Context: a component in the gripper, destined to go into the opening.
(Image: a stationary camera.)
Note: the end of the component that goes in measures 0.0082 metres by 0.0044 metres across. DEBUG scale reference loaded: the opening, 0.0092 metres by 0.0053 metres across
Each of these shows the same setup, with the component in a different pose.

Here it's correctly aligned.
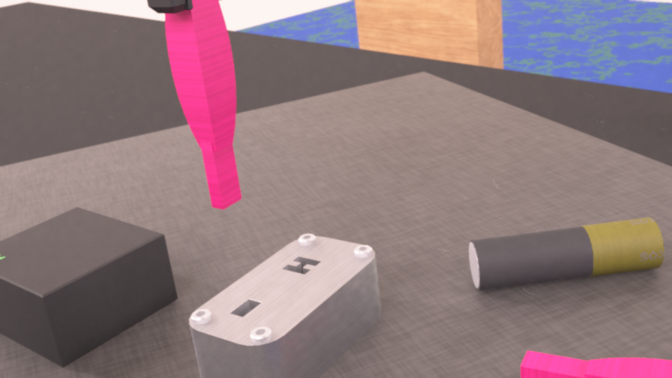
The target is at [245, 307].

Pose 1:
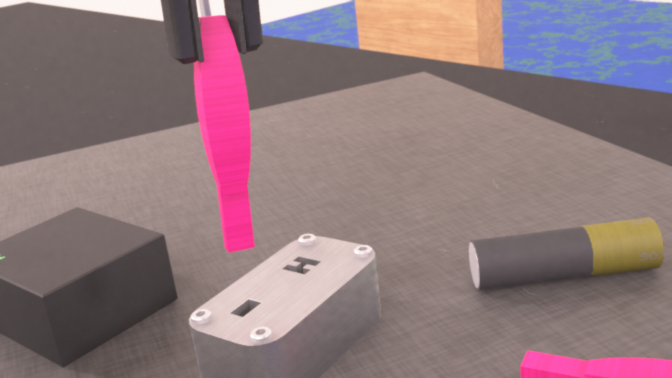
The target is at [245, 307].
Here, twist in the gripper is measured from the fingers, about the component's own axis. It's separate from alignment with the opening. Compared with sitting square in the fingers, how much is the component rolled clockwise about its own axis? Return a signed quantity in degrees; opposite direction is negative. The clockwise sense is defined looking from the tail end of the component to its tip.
7.8
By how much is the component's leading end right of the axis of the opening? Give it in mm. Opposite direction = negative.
1
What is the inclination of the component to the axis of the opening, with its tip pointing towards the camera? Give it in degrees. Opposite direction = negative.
6.8
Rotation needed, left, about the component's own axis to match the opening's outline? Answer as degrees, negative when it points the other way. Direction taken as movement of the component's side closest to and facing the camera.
-34.6
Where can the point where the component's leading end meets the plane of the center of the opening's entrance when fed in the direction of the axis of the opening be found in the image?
[250, 306]
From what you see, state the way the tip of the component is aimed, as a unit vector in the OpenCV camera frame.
[0.08, 0.96, 0.26]

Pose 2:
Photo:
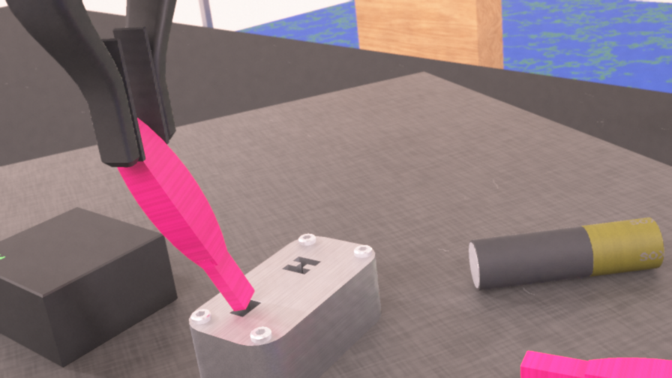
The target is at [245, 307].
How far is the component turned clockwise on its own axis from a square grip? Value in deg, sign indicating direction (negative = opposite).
5.3
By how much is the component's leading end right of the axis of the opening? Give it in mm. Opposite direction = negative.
0
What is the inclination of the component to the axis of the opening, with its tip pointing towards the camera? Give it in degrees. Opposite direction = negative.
-2.9
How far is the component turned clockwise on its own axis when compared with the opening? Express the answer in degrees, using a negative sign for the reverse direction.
-13.2
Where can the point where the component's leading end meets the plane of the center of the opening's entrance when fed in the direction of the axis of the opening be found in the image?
[246, 307]
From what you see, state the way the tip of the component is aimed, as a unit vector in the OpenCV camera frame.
[0.46, 0.77, 0.44]

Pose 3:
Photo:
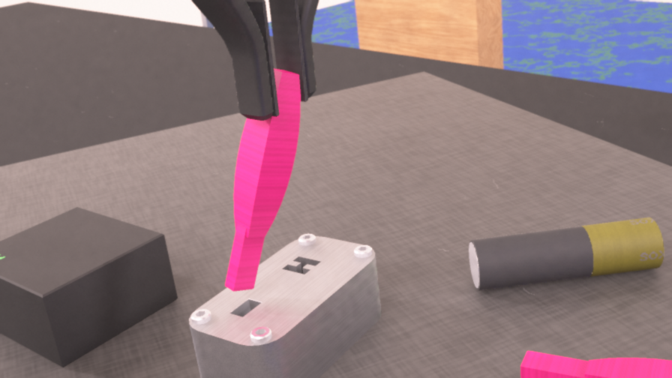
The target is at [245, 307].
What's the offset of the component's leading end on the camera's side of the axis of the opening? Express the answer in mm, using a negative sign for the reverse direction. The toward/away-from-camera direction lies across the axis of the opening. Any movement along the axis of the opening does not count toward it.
-4
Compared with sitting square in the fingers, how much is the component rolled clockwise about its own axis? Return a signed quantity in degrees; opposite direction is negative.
13.1
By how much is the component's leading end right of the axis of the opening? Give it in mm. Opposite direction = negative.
-1
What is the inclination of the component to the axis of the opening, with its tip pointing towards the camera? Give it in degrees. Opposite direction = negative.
6.4
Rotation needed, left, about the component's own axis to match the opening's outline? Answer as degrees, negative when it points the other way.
-11.4
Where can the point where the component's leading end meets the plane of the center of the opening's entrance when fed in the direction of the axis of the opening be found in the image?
[241, 302]
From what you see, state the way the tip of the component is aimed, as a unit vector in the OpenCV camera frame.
[-0.22, 0.95, 0.21]

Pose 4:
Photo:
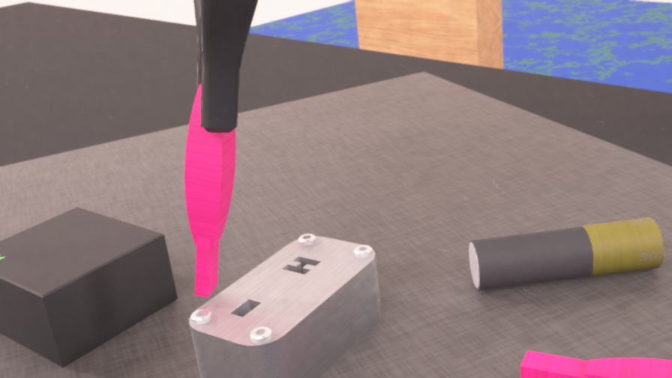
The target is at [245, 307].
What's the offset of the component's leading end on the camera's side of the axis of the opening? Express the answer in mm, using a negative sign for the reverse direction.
-11
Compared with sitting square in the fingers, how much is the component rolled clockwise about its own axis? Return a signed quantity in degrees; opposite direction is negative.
24.9
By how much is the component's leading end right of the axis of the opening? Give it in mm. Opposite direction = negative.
-11
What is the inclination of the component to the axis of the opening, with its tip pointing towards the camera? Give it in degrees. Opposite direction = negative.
-4.0
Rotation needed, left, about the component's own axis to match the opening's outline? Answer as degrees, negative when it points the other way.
22.0
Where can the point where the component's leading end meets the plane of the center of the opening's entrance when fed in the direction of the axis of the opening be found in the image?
[207, 298]
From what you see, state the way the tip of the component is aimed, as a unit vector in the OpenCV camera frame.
[-0.09, 0.91, 0.40]

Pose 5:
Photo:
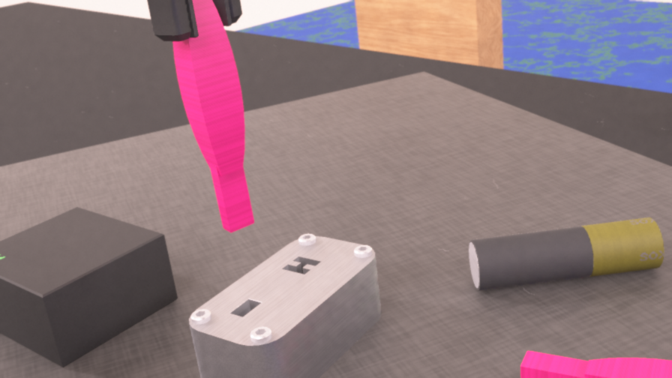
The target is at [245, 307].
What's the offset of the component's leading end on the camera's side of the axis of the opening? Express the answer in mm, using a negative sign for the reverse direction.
2
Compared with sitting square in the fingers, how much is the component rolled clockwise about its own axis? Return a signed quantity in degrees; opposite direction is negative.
19.3
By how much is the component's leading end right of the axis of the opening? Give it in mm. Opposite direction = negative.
2
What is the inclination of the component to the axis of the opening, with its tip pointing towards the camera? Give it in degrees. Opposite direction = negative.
0.4
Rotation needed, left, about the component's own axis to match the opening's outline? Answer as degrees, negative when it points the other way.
-19.3
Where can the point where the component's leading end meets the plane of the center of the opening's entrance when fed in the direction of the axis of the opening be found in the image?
[253, 310]
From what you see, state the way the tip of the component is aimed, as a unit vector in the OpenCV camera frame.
[0.14, 0.92, 0.37]
